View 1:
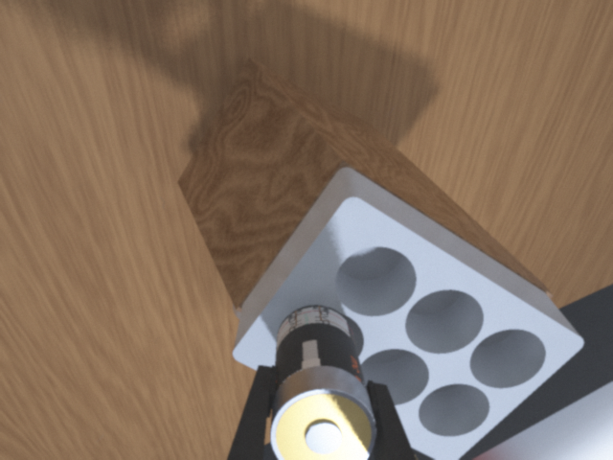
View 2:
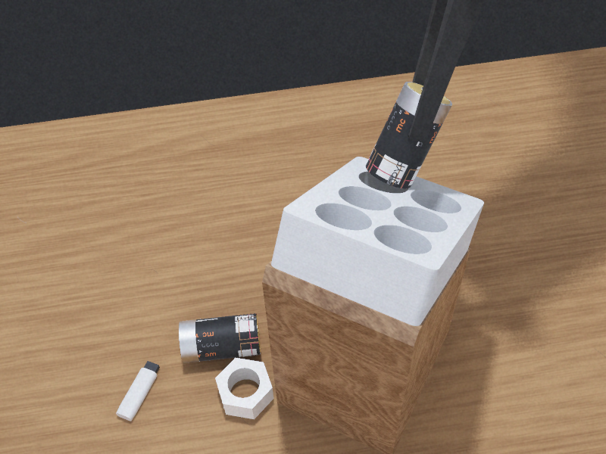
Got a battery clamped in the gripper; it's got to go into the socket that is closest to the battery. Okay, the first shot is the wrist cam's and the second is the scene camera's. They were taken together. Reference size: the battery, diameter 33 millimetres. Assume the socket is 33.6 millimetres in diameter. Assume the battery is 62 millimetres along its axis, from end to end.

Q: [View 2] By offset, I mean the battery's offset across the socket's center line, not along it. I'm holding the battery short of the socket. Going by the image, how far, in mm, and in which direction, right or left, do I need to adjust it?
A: 1.9 mm, left

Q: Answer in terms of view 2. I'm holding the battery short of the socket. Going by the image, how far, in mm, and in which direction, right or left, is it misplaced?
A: 1.9 mm, right

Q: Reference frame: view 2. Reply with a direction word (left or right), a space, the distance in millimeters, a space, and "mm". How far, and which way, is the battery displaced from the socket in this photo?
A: right 1.9 mm

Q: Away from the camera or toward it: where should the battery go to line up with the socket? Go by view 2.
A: Toward it

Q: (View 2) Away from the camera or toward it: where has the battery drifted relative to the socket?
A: Away from it

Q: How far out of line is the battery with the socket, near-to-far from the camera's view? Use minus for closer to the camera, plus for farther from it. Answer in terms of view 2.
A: +5.8 mm

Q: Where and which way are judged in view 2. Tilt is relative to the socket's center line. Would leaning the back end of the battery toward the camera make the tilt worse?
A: No

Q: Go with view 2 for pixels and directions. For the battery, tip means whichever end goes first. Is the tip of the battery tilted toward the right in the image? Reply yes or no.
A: no

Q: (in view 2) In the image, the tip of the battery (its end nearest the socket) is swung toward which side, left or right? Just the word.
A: left
